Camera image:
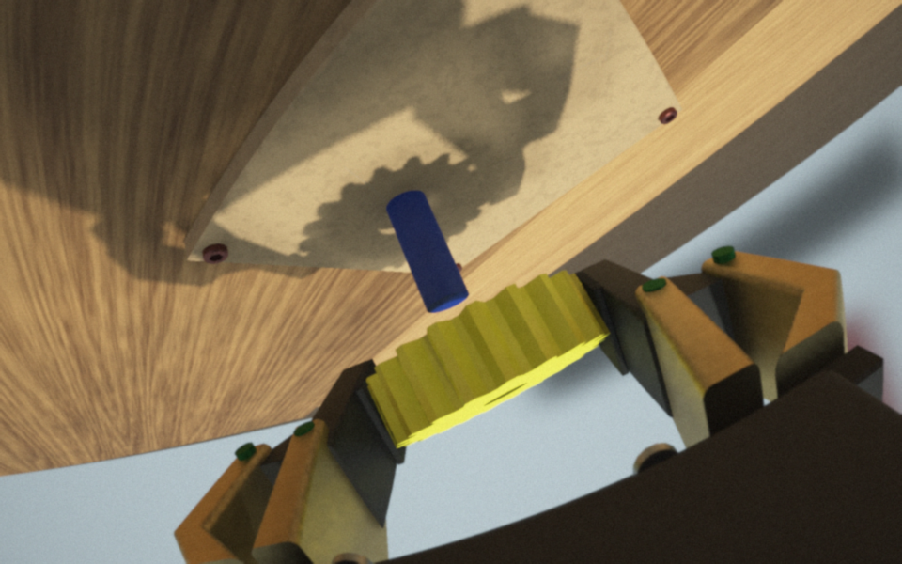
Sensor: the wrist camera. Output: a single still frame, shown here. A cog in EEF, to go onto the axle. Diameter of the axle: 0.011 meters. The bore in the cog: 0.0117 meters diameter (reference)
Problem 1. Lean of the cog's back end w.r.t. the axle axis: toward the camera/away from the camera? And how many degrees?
Toward, 1 degree

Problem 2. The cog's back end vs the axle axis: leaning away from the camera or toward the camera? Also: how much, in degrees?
Toward, 1 degree

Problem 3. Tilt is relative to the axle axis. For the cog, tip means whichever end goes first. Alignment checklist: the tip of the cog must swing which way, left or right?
right

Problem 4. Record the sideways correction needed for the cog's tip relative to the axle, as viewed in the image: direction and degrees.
Right, 4°

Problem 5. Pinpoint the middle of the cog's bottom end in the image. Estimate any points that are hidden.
(474, 336)

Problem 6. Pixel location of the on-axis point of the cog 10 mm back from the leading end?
(494, 373)

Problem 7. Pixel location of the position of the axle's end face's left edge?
(427, 311)

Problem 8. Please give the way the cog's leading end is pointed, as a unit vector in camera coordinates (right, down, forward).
[-0.45, -0.84, 0.32]

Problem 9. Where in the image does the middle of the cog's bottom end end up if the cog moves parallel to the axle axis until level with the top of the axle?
(458, 300)

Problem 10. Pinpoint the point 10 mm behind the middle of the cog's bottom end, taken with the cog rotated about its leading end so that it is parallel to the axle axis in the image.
(491, 374)
